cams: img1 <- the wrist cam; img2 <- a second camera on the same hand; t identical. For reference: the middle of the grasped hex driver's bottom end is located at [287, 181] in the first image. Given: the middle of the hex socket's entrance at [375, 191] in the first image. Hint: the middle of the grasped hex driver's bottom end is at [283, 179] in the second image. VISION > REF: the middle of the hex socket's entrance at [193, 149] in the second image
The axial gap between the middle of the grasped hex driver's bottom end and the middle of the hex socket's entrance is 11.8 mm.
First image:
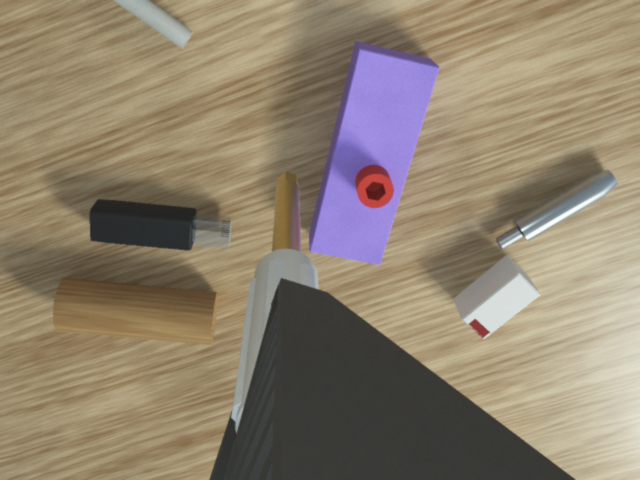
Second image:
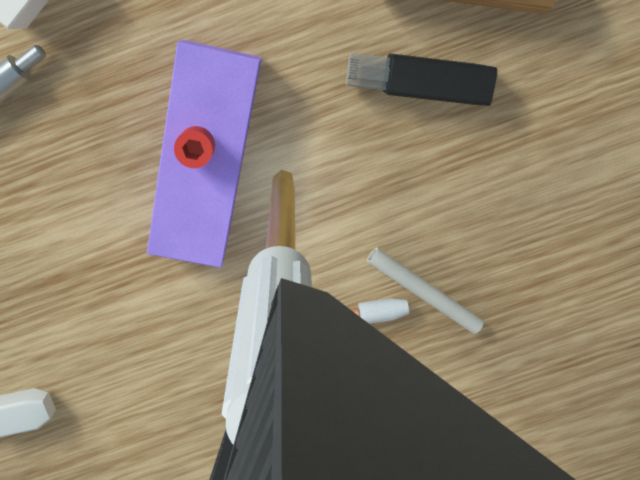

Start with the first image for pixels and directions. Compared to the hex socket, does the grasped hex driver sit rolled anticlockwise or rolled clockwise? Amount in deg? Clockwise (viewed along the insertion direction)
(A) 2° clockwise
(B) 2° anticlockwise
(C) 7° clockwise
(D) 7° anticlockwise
C
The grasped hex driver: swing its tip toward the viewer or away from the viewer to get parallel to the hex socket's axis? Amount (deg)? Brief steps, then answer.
If it were straight, the grasped hex driver would be seen about 20° from end-on
It's seen about 17° from end-on
Its rear end leans 20 - 17 = 3° toward the viewer, so its tip points away from the viewer
Answer: toward, 3°
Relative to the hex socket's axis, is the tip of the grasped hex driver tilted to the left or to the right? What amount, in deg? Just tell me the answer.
left, 1°
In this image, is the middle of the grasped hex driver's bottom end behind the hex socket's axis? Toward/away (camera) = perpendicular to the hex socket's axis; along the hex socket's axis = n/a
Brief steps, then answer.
The first image: tip at [287, 181], hex socket at [375, 191]
The second image: tip at [283, 179], hex socket at [193, 149]
Let g be the gap along the axis, d the offset away from the first image's camera, and s the offset to the right in the first image
s ≈ -30.5 mm
In the first image it looks -11.9 mm out along the axis: 0.38 g + 0.91 d + 0.16 s = -11.9
In the second image it looks -9.3 mm out along the axis: 0.24 g - 0.69 d + 0.68 s = -9.3
Solving: g = 11.6 mm, d = -12.6 mm
Answer: no
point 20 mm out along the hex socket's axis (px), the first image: [381, 212]
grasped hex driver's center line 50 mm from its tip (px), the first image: [286, 235]
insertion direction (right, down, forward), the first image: [-0.03, -0.43, 0.90]
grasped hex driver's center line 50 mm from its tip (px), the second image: [281, 233]
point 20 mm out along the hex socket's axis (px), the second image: [184, 161]
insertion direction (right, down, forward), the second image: [-0.05, -0.33, 0.94]
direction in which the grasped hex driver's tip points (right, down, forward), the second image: [-0.04, -0.38, 0.92]
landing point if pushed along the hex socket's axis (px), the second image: [283, 171]
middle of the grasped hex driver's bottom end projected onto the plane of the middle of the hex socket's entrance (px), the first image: [288, 170]
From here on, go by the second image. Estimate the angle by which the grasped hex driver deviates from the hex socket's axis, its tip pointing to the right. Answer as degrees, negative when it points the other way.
1
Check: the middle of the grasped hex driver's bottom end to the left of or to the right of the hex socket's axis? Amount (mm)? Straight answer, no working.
right, 32.0 mm
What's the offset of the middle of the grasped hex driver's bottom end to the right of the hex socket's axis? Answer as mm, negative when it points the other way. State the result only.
32.0
